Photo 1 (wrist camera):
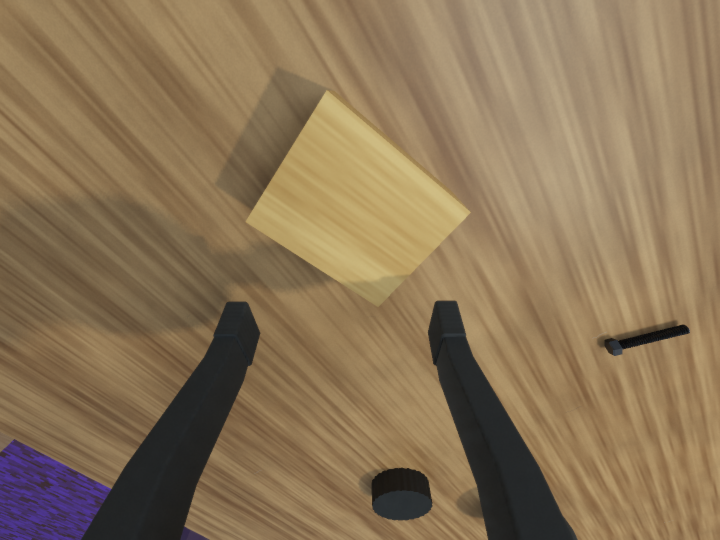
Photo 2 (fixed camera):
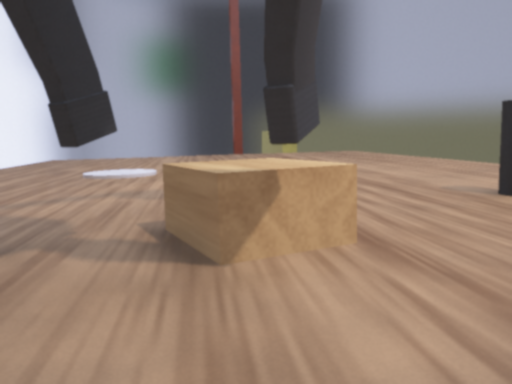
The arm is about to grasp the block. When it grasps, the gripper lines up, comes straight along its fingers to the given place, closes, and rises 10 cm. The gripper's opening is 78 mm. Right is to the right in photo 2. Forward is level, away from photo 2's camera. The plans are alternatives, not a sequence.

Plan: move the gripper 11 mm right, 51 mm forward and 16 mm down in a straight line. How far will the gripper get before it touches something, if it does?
About 34 mm

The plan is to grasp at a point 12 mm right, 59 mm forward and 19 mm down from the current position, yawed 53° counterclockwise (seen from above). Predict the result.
It's held firmly, and lifts cleanly.

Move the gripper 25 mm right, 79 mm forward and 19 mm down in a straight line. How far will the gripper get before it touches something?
About 43 mm

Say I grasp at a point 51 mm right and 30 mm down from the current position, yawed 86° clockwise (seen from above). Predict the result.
A finger hits the block on the way in.

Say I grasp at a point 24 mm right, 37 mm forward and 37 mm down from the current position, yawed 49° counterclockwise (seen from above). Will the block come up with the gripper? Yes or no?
Yes

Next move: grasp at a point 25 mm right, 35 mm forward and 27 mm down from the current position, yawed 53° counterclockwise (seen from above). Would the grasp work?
Yes

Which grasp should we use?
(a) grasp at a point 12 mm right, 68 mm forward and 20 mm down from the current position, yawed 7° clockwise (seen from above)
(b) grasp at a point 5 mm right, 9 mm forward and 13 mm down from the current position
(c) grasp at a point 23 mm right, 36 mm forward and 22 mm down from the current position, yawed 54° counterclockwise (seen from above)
(c)

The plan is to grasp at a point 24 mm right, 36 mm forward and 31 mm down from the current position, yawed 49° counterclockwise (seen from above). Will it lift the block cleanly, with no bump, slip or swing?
Yes.

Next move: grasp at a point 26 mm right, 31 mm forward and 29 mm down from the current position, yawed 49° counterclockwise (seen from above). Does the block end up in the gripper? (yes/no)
yes
